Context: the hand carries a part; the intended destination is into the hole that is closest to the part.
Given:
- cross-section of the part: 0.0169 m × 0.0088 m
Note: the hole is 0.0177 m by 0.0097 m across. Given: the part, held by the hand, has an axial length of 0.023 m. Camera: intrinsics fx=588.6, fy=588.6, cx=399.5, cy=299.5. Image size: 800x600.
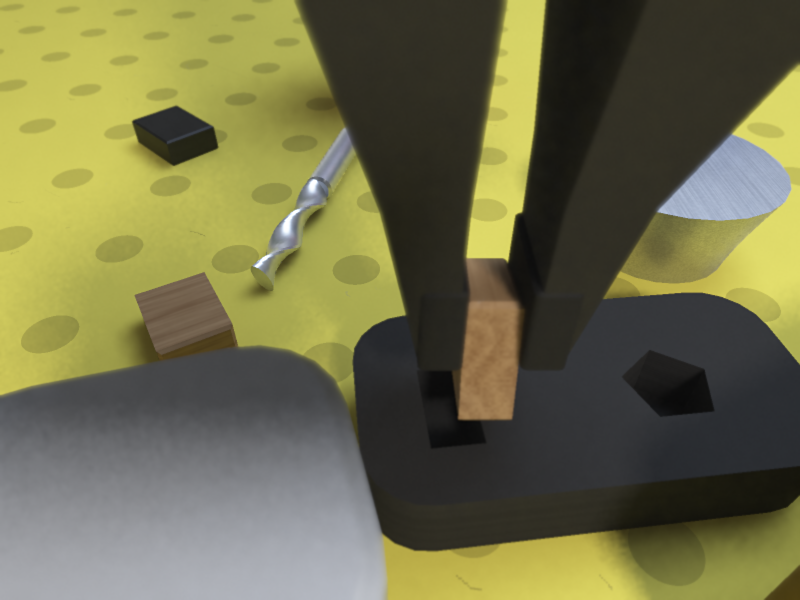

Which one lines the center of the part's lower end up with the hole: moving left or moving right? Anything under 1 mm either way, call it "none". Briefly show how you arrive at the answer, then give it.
Leading end at [478, 391], hole at [449, 404]
Gap along the axis ≈ 3.0 mm
Pushed straight in, it lands at [477, 401]
Its miss has a component of 27.3 px right
Scale that way ≈ 5.54 px/mm
Offset = 27.3 / 5.54 = 4.9 mm
=> left
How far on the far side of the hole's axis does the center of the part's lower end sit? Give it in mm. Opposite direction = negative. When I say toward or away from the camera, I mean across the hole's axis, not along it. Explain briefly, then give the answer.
Leading end at [478, 391], hole at [449, 404]
Gap along the axis ≈ 3.0 mm
Pushed straight in, it lands at [477, 401]
Its miss has a component of 6.6 px to the far side
Scale that way ≈ 4.36 px/mm
Offset = 6.6 / 4.36 = 1.5 mm
=> 1.5
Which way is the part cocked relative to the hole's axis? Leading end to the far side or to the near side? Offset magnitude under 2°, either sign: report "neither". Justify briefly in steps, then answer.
If it were straight, the part would be seen about 40° from end-on
It's seen about 53° from end-on
Its back end leans 53 - 40 = 13° to the far side, so its leading end points to the near side
=> near side
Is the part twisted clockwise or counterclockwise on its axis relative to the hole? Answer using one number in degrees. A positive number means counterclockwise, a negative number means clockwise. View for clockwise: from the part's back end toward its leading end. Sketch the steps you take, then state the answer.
Across its leading end, its midline runs from [458, 391] to [499, 391]
Matched to the hole, that would run from [458, 392] to [498, 389]
So it's rolled about 7° clockwise
=> -7
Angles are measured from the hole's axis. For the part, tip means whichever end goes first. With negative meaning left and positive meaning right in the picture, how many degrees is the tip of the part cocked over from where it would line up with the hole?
2°
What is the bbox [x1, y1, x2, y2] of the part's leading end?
[455, 366, 505, 419]
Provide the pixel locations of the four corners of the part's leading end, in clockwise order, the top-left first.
[455, 366], [493, 366], [505, 419], [462, 419]
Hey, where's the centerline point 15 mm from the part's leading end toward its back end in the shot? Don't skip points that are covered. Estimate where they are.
[484, 319]
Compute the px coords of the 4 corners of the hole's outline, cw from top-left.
[416, 370], [466, 365], [486, 443], [430, 448]
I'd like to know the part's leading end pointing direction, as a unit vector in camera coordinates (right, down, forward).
[0.00, 0.87, 0.49]
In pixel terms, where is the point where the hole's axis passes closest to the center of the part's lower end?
[450, 394]
